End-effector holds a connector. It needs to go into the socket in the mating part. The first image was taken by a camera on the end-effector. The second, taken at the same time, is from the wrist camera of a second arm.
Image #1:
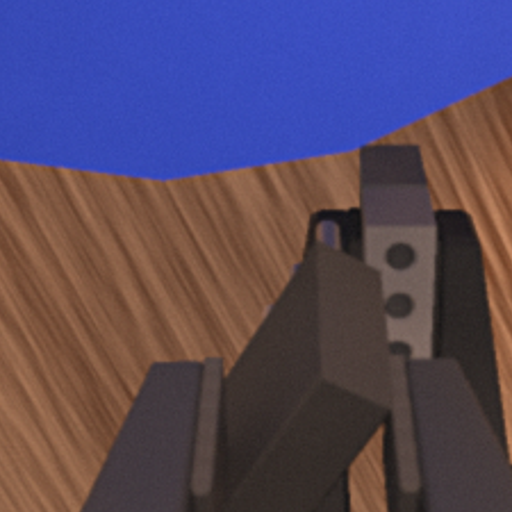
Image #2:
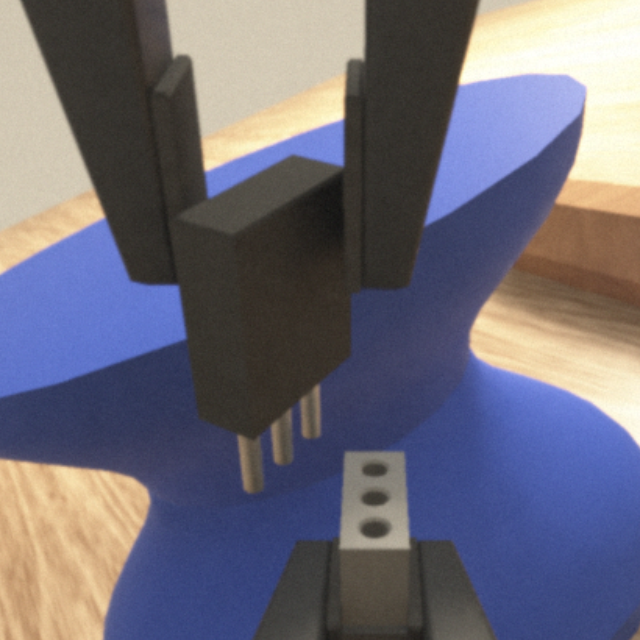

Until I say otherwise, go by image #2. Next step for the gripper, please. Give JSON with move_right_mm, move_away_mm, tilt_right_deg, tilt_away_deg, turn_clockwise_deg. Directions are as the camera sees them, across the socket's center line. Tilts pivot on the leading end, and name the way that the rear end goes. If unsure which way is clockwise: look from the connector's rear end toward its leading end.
{"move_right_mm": 8.9, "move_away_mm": -5.0, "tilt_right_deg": -1, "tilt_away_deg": 6, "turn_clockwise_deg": -30}
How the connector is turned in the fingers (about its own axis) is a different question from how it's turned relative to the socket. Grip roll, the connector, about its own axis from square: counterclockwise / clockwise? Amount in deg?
Clockwise, 30°
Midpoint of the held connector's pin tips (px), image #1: [299, 272]
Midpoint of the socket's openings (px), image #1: [399, 307]
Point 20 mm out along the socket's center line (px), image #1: [412, 421]
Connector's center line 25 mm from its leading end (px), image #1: [300, 449]
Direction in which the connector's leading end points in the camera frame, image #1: [-0.02, -0.54, 0.84]
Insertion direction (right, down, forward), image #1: [0.00, -0.45, 0.89]
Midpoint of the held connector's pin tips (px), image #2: [283, 458]
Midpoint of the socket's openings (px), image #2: [374, 496]
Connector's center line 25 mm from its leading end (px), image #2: [267, 219]
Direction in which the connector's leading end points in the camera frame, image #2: [-0.02, 0.73, 0.68]
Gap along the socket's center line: 1.6 mm
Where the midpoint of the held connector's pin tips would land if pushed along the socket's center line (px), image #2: [284, 471]
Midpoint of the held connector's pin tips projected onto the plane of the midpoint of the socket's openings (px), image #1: [299, 265]
